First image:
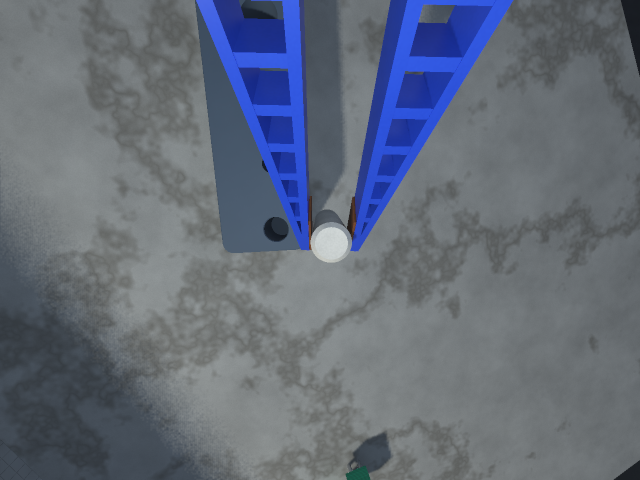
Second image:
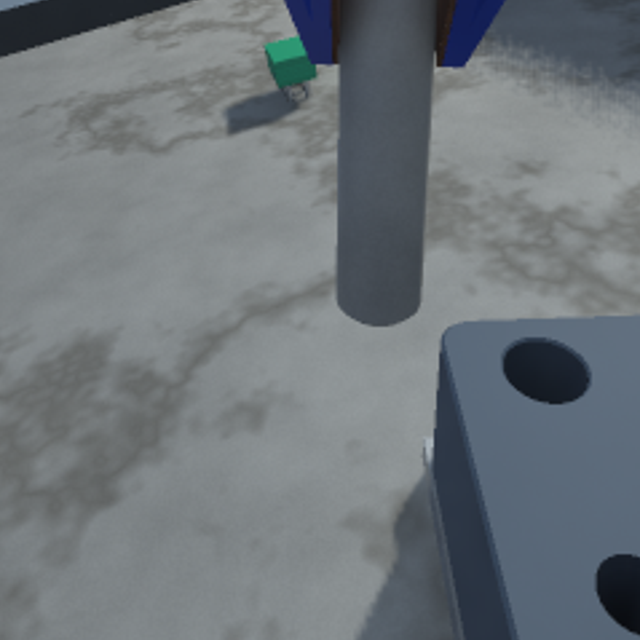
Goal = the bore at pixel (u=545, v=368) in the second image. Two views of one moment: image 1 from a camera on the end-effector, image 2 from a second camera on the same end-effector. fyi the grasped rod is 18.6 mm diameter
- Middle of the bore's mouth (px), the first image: [276, 229]
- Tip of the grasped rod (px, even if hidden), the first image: [326, 221]
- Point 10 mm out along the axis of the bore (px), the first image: [274, 230]
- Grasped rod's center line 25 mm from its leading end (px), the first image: [327, 226]
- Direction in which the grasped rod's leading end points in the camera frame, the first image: [0.00, -0.18, 0.98]
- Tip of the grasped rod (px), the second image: [378, 304]
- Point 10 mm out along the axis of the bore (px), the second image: [549, 335]
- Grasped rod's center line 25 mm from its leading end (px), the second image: [381, 203]
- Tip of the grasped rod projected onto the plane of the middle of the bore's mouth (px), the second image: [375, 395]
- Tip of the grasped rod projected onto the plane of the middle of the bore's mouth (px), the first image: [326, 218]
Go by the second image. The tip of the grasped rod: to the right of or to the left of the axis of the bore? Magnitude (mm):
38.8 mm left
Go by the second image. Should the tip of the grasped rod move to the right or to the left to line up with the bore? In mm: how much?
38.8 mm right
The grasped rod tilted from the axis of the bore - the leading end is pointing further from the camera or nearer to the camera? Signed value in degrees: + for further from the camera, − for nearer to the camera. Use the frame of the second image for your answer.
-1.1
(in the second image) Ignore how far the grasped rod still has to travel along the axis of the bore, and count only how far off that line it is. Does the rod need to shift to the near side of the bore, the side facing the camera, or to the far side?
far
